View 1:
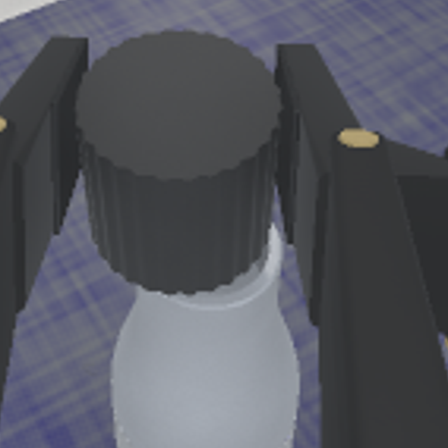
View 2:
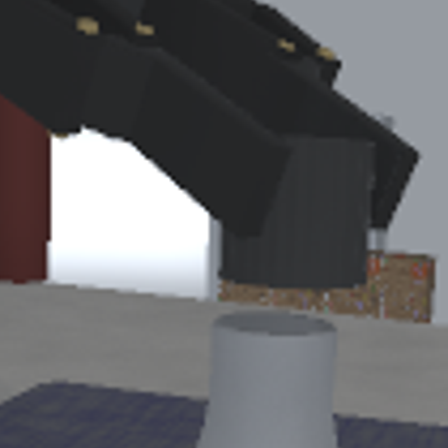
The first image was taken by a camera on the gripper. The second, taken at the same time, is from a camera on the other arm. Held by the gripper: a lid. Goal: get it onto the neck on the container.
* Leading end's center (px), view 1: (180, 215)
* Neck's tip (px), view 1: (208, 243)
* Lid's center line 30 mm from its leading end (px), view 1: (177, 105)
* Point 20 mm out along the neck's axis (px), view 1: (210, 176)
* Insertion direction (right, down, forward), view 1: [0.03, 0.77, 0.64]
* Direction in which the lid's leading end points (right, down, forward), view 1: [0.04, 0.75, 0.66]
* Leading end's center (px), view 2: (292, 279)
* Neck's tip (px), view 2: (275, 323)
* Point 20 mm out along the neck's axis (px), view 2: (279, 233)
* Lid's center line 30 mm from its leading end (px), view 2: (298, 145)
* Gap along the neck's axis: 9.3 mm
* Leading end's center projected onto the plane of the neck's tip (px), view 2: (290, 320)
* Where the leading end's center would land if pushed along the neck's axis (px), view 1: (180, 245)
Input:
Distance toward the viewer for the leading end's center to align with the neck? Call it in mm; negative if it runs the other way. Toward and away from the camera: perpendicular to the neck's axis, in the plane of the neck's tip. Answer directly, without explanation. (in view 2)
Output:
4.1
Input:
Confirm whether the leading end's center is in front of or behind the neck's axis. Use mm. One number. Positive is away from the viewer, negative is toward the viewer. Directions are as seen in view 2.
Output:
4.1
